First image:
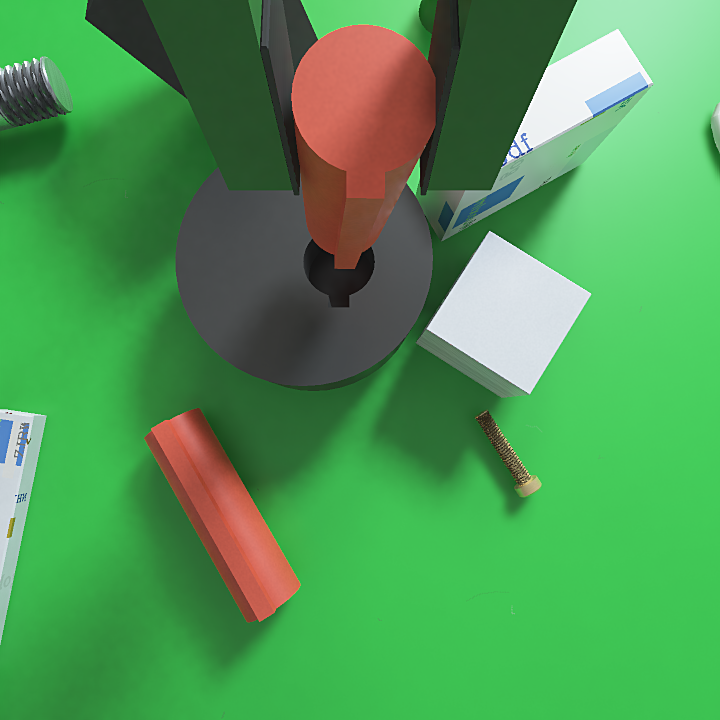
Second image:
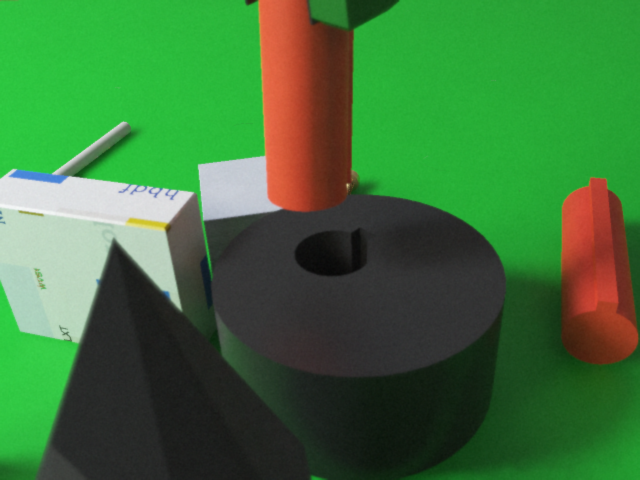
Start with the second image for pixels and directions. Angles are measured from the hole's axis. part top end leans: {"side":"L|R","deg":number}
{"side":"R","deg":2.4}

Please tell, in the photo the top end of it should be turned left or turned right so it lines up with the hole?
left

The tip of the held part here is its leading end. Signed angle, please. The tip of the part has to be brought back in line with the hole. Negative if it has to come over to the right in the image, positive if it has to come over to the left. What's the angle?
-2.4°

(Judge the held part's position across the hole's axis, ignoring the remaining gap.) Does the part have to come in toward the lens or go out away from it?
out

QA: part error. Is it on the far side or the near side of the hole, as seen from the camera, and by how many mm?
Near side, 2.5 mm

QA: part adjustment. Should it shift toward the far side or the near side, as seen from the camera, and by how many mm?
Far side, 2.5 mm

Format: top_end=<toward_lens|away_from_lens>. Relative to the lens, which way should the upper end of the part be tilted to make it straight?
top_end=toward_lens

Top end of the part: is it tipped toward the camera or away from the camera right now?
away

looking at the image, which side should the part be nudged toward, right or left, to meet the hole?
right
